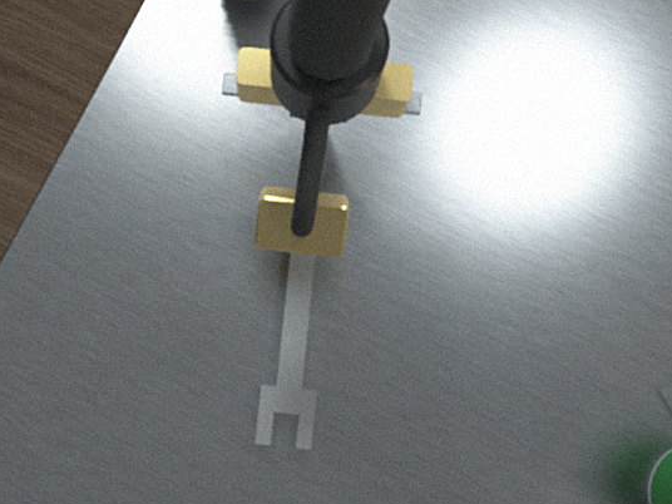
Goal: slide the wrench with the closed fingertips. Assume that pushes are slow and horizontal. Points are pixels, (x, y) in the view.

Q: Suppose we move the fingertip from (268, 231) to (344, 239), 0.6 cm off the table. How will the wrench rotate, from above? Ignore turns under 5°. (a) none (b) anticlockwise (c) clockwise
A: c
